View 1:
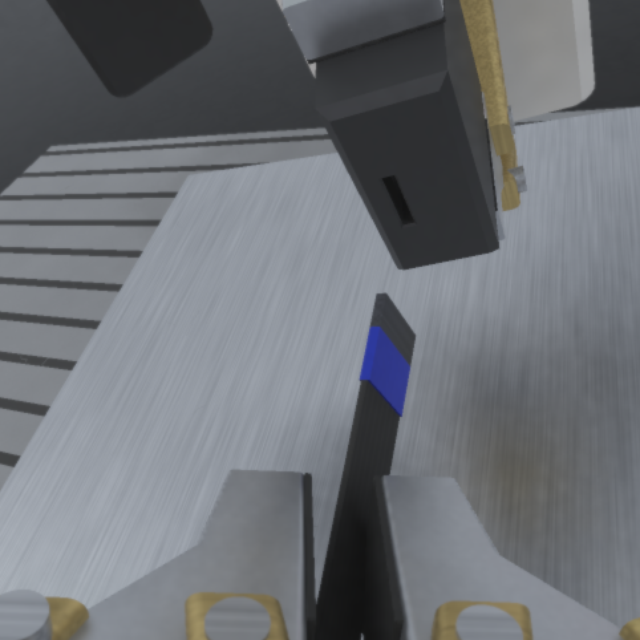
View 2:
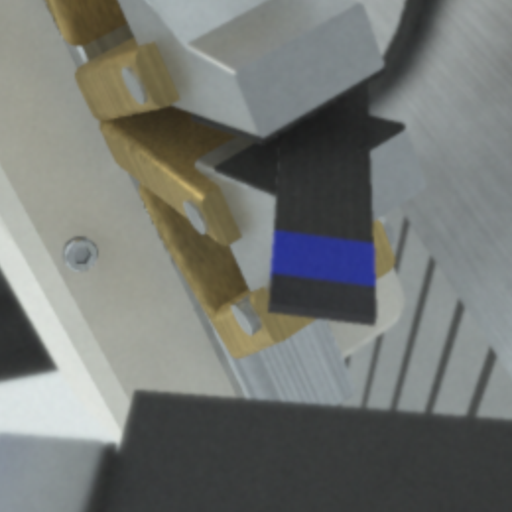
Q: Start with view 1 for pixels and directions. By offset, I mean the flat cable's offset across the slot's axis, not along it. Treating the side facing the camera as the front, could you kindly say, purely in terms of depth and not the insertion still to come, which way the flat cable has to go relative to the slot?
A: Toward the back
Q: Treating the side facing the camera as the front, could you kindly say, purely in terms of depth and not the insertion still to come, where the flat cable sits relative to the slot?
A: In front of it
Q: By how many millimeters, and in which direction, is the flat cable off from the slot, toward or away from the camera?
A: 4 mm toward the camera
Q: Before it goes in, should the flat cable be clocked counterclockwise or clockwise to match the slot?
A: clockwise
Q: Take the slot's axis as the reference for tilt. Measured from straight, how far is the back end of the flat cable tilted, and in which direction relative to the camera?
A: 2°, away from the camera
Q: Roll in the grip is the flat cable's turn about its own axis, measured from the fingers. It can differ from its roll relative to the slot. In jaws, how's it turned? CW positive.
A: -30°
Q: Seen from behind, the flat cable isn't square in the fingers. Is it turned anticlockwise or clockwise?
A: anticlockwise
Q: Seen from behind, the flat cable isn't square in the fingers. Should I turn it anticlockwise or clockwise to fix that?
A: clockwise
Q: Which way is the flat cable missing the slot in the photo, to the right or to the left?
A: It's missing it to the left.
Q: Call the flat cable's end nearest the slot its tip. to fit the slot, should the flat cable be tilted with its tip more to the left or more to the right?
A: left
